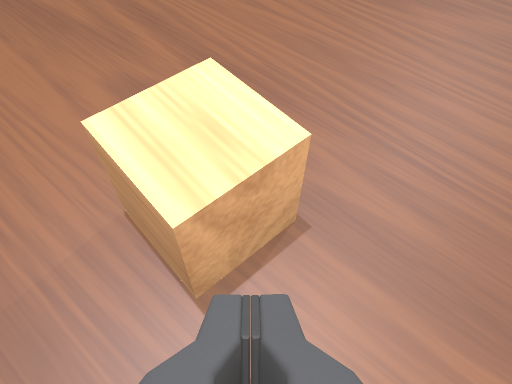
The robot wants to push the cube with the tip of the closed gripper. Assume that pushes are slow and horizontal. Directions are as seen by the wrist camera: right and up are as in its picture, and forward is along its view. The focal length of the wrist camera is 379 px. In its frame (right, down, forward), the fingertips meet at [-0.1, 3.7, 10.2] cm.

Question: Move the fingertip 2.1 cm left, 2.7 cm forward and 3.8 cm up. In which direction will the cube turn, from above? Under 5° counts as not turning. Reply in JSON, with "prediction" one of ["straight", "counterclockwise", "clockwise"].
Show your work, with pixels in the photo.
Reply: The push goes from [250, 328] to [191, 188].
In the photo, it goes mostly up.
The center of mass is at [203, 178]. Projected to the push's height, it's at [196, 136].
The push's line passes left of the center of mass.
Pushing up, left of the center of mass, turns it clockwise.
Answer: {"prediction": "clockwise"}

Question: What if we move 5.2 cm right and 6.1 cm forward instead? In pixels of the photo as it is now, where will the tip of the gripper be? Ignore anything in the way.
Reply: [373, 277]

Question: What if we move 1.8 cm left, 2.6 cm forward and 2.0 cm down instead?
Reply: [198, 359]

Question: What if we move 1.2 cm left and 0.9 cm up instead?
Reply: [206, 294]

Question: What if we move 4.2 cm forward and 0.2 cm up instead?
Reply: [252, 284]
